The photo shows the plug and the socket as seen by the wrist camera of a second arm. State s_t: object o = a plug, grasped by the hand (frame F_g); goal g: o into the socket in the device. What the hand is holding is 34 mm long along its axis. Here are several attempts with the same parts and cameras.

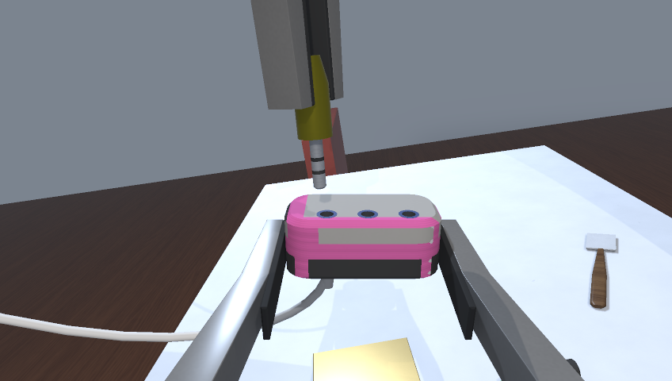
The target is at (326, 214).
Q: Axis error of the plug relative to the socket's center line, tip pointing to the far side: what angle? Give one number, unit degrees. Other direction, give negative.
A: -3.4
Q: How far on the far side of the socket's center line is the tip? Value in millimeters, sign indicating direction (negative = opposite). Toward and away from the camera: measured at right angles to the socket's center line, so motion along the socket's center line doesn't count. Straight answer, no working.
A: -2.5
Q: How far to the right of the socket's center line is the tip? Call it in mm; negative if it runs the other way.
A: -1.7
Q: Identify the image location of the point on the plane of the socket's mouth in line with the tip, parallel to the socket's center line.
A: (320, 217)

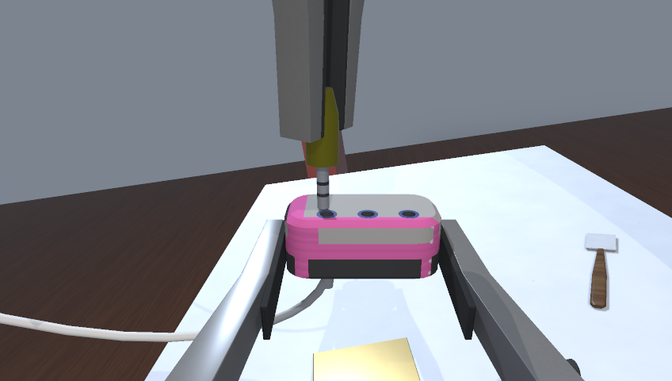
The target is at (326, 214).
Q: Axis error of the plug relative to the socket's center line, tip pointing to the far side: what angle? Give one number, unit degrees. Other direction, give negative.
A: 0.5
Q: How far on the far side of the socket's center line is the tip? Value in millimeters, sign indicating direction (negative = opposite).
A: 3.7
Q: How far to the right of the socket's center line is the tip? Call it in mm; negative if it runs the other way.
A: -0.9
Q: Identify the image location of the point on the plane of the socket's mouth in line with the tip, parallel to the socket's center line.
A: (323, 209)

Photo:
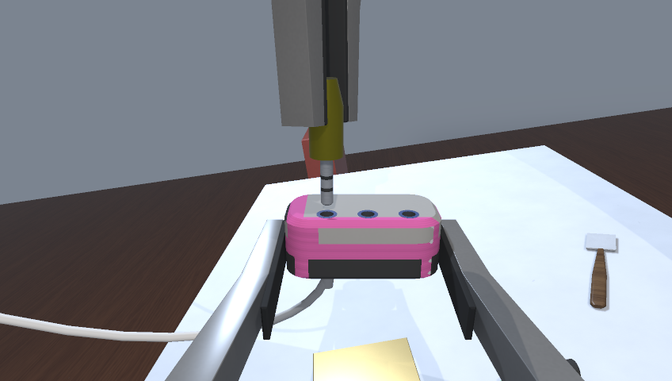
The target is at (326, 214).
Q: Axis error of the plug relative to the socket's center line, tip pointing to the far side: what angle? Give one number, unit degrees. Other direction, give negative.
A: 0.2
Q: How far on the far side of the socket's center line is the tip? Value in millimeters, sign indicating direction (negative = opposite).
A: -0.1
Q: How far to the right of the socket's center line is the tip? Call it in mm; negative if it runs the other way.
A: 0.1
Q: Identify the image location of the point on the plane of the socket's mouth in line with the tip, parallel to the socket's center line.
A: (327, 214)

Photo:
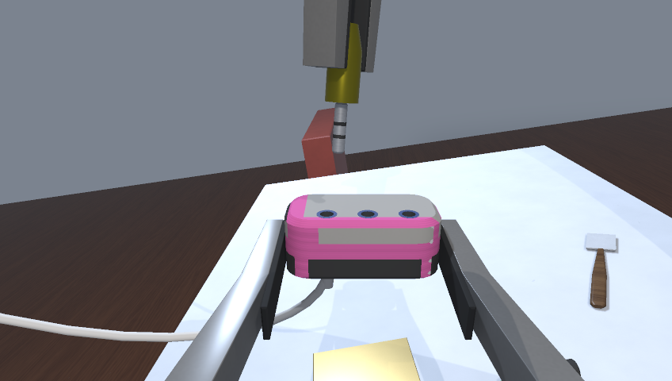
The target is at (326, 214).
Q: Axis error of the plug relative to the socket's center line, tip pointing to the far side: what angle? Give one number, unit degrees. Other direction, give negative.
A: -7.6
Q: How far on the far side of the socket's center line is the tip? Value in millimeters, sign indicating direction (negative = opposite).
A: 5.0
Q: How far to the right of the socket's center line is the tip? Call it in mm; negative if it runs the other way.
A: 3.3
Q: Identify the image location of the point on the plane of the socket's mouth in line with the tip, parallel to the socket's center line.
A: (338, 207)

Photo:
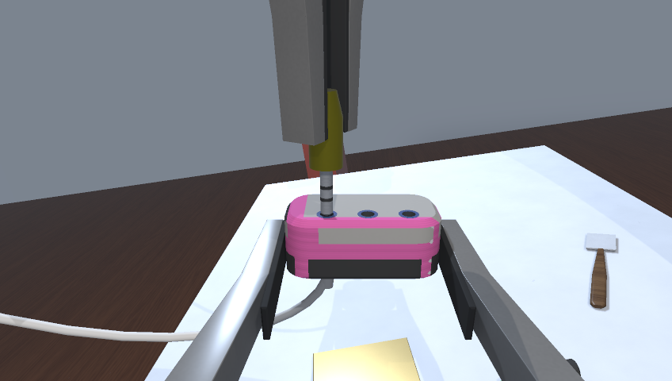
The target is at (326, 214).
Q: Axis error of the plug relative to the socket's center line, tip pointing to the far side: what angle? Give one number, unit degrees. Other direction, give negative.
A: 0.0
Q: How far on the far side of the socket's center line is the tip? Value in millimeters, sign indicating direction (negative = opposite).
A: 0.0
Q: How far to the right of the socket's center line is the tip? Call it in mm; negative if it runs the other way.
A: 0.0
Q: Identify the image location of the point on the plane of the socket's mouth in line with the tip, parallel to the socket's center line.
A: (326, 214)
